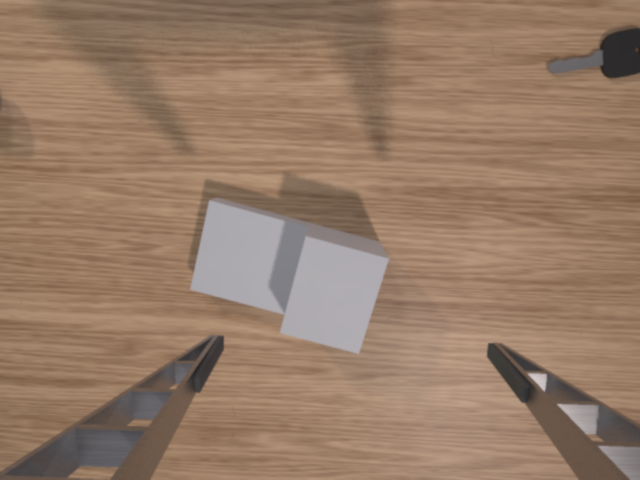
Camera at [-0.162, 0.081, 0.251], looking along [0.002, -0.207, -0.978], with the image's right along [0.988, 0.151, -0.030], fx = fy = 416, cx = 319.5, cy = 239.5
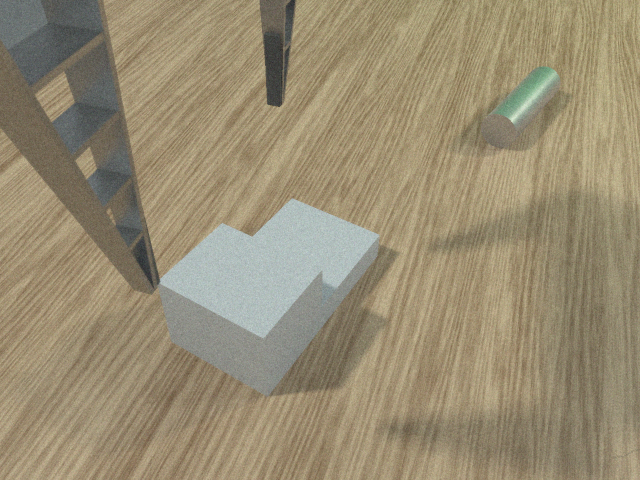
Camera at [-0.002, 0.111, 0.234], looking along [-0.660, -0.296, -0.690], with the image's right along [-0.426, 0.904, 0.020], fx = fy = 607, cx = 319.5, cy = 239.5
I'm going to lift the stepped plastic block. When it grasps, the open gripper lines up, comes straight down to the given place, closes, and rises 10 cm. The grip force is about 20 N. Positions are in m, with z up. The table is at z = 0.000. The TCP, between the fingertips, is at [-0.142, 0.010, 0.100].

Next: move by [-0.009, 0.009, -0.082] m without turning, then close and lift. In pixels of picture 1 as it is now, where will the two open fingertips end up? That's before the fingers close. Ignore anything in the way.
[246, 263] and [423, 267]

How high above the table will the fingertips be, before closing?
0.019 m

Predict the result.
It's held firmly, and lifts cleanly.
